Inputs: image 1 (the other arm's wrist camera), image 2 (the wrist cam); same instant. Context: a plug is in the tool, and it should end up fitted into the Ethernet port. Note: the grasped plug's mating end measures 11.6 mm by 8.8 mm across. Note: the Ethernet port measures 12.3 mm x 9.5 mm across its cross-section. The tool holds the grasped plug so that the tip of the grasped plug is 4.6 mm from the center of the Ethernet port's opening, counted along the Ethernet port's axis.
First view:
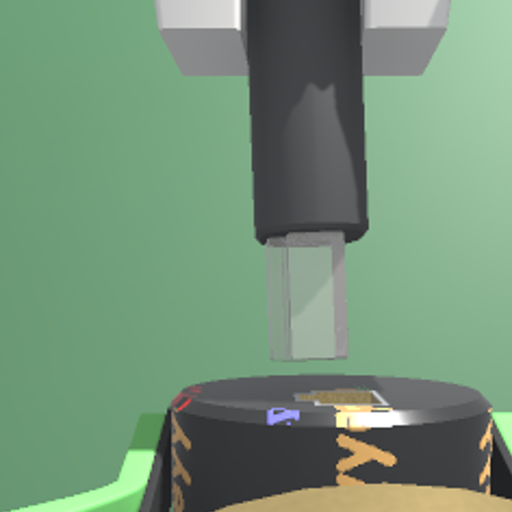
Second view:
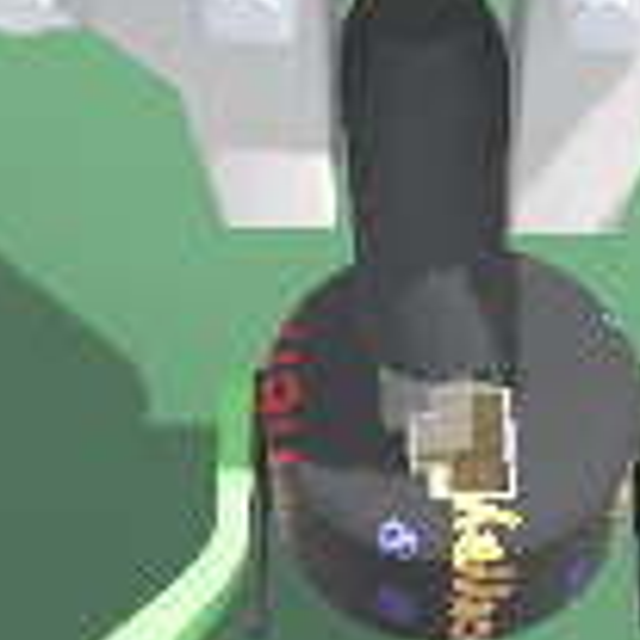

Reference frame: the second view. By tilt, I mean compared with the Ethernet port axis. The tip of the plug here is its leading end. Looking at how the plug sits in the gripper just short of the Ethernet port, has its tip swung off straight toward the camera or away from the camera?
Its tip has swung 4° toward the camera.
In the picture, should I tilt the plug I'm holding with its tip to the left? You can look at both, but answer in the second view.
Yes
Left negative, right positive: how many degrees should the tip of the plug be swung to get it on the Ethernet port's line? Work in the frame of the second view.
-2°
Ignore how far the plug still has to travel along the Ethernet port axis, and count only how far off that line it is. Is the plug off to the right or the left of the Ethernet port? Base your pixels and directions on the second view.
It's off to the left.
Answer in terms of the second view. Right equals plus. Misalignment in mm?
-4 mm
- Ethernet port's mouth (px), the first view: x=346, y=397
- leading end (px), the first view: x=315, y=359
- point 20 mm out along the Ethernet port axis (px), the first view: x=348, y=233
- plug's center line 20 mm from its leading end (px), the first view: x=309, y=198
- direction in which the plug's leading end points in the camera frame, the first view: [0.04, 1.00, 0.01]
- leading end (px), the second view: x=436, y=407
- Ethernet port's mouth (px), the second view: x=472, y=441
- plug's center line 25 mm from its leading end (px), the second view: x=430, y=245
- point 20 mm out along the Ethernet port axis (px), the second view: x=479, y=332
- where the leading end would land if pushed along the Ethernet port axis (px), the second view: x=435, y=430
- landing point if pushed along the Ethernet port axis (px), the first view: x=315, y=396
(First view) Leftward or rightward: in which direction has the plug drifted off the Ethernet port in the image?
Leftward
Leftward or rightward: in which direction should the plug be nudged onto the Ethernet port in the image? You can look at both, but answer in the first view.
Rightward
